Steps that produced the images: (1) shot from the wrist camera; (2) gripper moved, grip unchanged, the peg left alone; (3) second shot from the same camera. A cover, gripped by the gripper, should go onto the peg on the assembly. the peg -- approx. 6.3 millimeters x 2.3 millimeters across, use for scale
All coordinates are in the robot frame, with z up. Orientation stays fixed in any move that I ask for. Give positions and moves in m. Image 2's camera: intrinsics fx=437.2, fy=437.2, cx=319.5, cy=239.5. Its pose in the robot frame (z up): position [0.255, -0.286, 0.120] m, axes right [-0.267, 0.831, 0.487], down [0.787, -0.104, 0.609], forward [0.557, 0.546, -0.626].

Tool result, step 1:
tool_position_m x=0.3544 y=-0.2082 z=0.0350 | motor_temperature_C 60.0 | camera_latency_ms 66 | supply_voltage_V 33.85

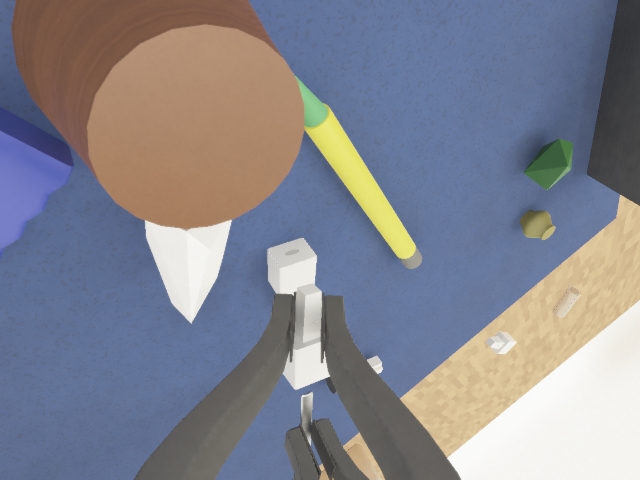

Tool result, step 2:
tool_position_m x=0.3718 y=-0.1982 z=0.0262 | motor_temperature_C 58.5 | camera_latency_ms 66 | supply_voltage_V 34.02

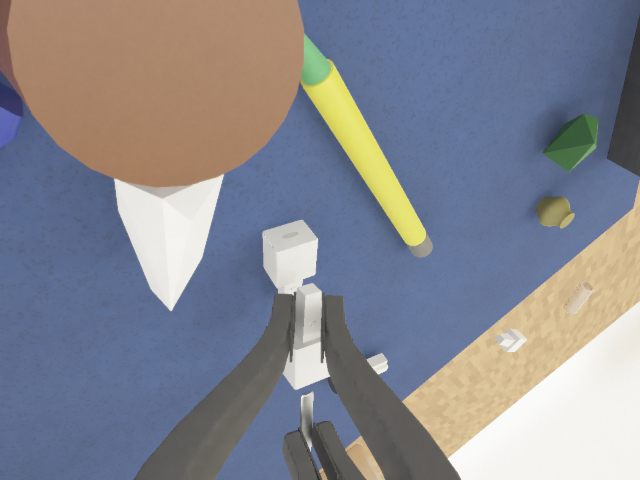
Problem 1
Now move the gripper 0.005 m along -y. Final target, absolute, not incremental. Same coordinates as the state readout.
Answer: x=0.3718 y=-0.2032 z=0.0262
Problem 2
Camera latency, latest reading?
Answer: 66 ms
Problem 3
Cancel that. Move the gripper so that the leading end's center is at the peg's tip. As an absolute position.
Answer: x=0.3855 y=-0.1948 z=0.0282
